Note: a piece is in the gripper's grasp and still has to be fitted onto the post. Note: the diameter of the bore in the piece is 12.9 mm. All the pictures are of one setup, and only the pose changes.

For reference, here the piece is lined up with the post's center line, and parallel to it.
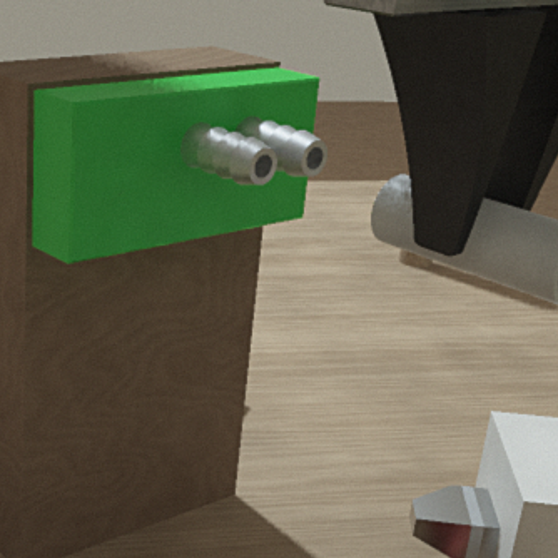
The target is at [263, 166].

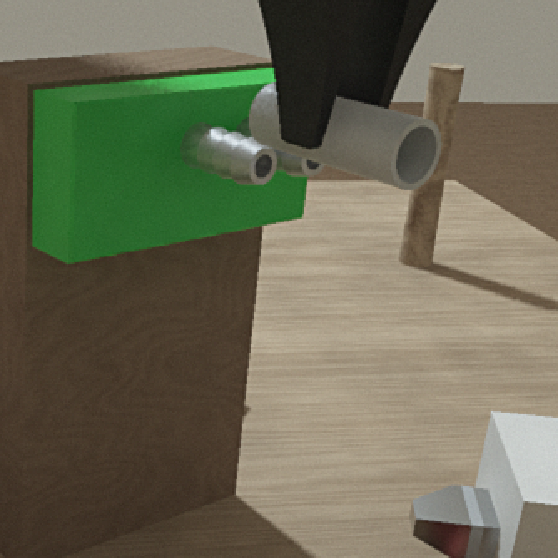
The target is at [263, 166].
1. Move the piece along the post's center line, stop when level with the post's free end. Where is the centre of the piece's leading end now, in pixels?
[270, 113]
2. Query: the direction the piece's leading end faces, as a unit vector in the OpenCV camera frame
[-0.56, -0.38, 0.74]

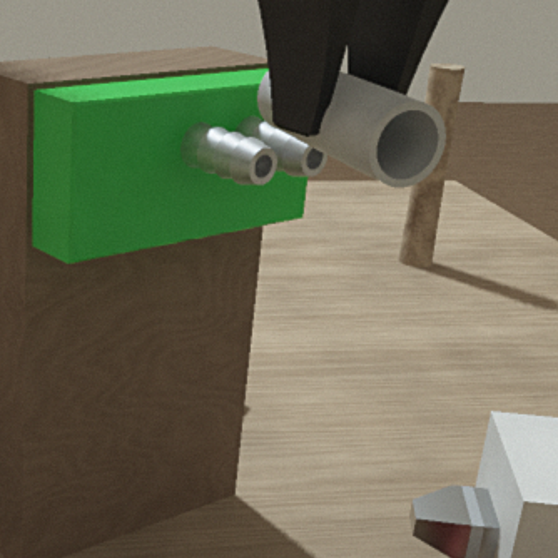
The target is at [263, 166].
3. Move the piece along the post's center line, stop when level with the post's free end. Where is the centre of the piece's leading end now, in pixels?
[204, 72]
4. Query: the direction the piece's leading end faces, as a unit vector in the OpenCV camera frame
[-0.32, -0.43, 0.85]

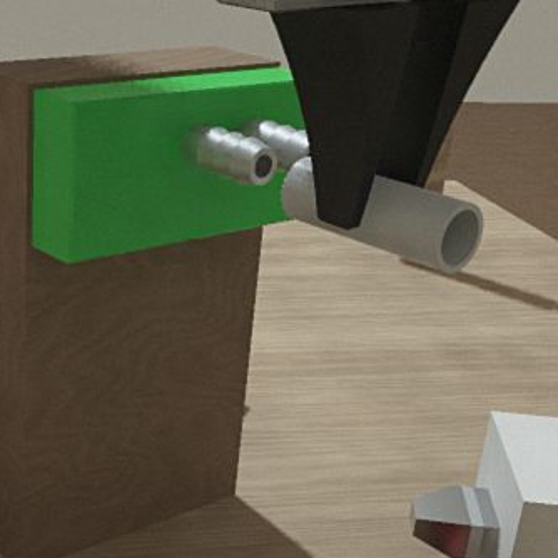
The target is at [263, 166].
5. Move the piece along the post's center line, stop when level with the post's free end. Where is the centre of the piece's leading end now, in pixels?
[265, 175]
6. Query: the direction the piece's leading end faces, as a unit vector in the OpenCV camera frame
[-0.60, -0.36, 0.71]

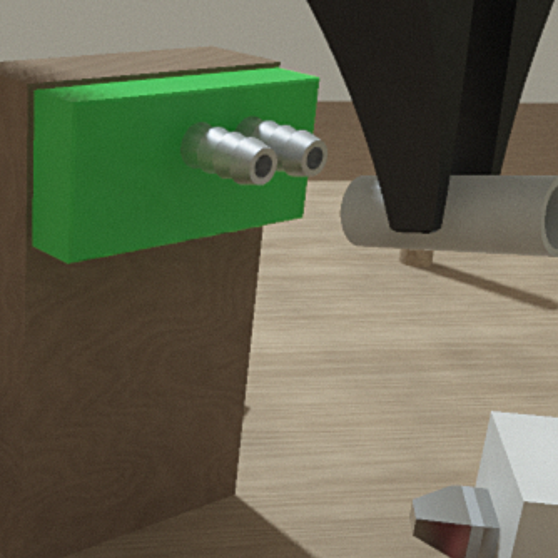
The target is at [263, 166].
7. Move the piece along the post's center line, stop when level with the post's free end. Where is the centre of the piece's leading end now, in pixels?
[239, 170]
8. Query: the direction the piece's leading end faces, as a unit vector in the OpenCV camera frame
[-0.66, -0.14, 0.74]

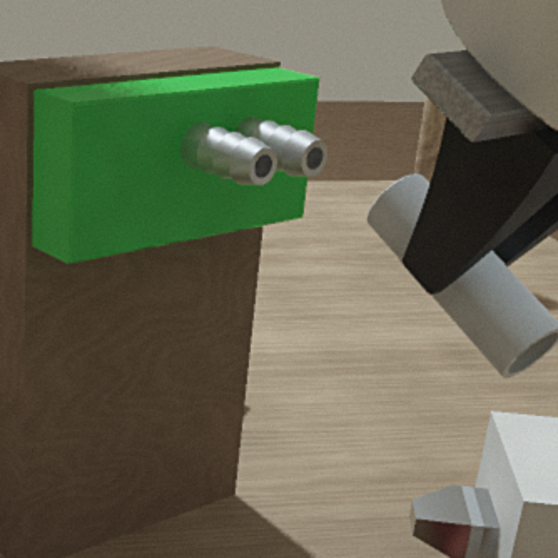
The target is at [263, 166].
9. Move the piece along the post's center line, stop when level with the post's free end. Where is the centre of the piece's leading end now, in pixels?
[264, 158]
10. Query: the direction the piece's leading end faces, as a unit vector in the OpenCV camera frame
[-0.51, -0.75, 0.41]

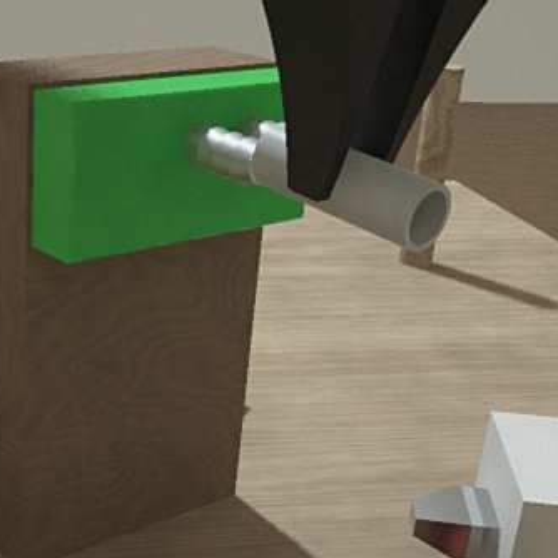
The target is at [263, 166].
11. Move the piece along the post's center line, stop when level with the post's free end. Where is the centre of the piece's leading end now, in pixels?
[255, 148]
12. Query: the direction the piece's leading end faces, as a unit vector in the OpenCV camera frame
[-0.63, -0.44, 0.64]

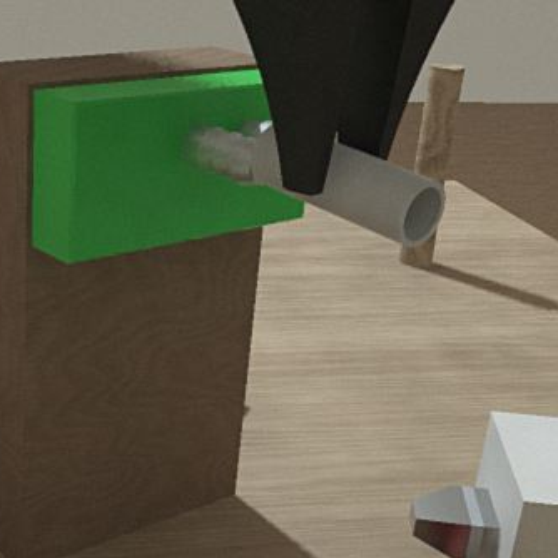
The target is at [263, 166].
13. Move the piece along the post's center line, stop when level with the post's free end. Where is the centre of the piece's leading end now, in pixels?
[265, 150]
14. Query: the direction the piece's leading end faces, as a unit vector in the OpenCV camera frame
[-0.62, -0.43, 0.66]
